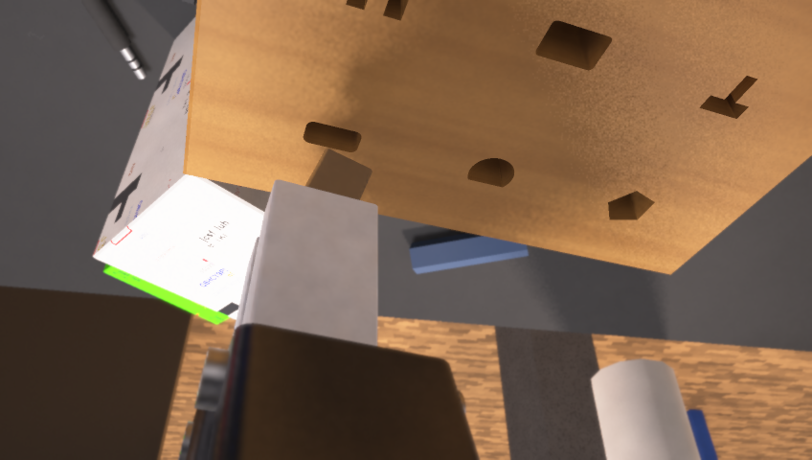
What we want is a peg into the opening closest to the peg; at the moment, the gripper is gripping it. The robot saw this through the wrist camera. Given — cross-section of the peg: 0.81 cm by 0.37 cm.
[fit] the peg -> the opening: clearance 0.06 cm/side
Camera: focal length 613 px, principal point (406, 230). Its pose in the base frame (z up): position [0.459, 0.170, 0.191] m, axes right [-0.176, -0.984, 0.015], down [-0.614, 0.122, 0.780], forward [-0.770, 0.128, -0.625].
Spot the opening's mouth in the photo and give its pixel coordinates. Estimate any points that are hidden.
(332, 137)
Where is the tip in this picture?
(346, 166)
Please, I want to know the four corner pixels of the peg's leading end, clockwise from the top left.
(325, 147), (373, 170), (366, 185), (319, 163)
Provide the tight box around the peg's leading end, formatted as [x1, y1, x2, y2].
[319, 147, 373, 185]
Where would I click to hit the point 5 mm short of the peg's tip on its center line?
(336, 187)
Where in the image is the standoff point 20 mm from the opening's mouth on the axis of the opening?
(324, 232)
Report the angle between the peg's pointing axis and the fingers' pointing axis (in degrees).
15
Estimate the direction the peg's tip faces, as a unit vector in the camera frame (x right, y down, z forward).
[0.25, -0.69, 0.68]
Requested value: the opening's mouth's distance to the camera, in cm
10.3 cm
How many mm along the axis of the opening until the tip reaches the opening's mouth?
7.4 mm
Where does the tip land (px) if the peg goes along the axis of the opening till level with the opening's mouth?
(348, 134)
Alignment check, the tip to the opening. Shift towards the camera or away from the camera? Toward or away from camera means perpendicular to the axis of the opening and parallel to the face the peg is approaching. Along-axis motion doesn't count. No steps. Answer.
Away
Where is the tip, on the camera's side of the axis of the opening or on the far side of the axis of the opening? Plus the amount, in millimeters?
1.1 mm to the camera's side
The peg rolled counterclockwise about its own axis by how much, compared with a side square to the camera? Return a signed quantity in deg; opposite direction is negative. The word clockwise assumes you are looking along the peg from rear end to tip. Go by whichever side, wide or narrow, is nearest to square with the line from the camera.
2
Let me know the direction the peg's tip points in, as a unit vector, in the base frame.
[-0.14, -0.24, -0.96]
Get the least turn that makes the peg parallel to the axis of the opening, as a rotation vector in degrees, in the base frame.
[14, -8, 0]
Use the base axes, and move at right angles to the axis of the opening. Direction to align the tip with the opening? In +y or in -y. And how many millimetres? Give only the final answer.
2.8 mm +y
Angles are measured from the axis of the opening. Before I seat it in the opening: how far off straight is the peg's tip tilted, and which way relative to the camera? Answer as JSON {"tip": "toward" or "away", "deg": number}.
{"tip": "away", "deg": 3}
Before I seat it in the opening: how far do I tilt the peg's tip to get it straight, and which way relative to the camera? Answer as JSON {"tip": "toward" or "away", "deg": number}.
{"tip": "toward", "deg": 3}
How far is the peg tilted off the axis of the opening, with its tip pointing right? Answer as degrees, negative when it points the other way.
16
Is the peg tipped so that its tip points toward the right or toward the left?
Its tip points toward the right.
